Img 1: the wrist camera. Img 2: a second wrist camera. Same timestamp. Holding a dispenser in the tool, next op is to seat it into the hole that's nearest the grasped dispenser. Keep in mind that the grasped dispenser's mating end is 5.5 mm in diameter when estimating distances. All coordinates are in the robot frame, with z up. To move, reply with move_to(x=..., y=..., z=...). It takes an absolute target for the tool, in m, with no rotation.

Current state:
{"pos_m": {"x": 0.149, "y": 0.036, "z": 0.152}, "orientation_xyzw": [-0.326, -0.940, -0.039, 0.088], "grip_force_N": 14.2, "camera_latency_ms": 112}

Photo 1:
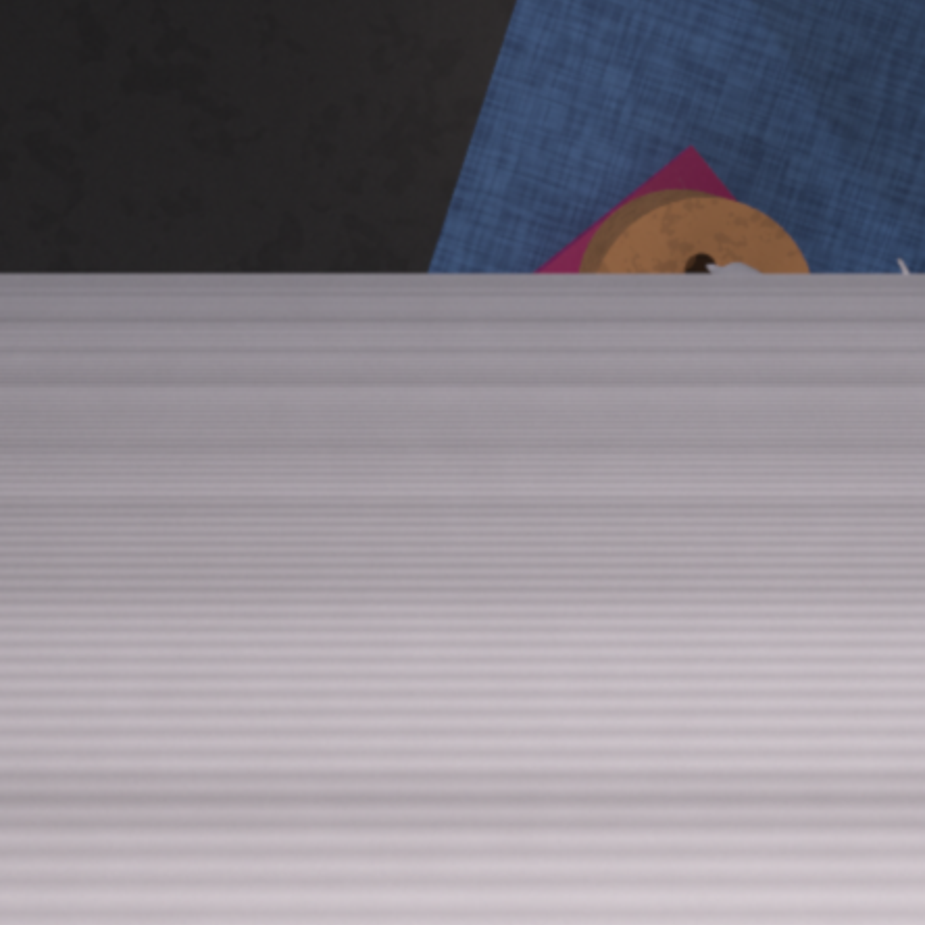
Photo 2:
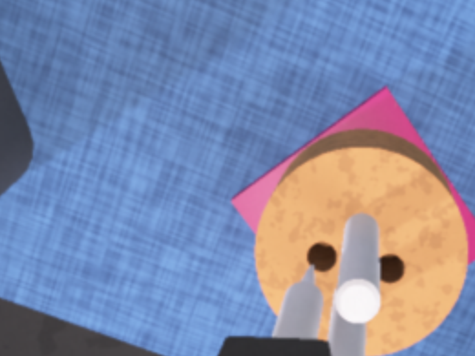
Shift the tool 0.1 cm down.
move_to(x=0.149, y=0.036, z=0.151)
